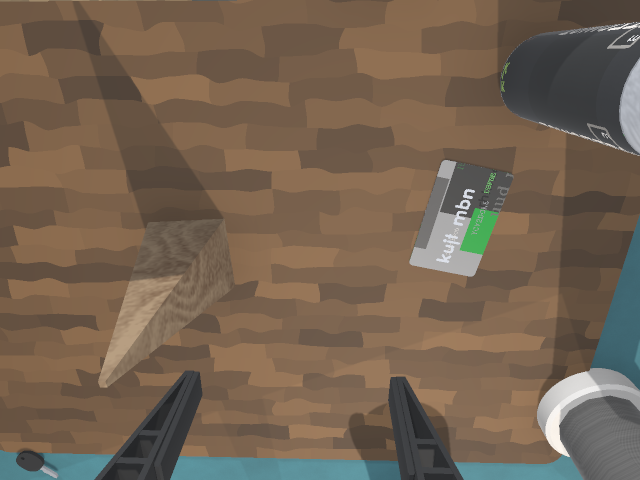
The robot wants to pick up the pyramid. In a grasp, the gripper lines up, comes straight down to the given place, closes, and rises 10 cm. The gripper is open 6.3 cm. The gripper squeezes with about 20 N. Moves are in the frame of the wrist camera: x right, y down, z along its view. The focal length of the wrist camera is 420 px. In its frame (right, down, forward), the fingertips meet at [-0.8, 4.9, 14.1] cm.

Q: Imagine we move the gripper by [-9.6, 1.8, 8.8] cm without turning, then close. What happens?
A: It's held firmly, and lifts cleanly.

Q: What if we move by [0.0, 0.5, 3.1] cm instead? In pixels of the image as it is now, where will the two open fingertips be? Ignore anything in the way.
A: [223, 367] and [376, 372]

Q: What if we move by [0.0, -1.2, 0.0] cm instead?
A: [201, 347] and [389, 352]
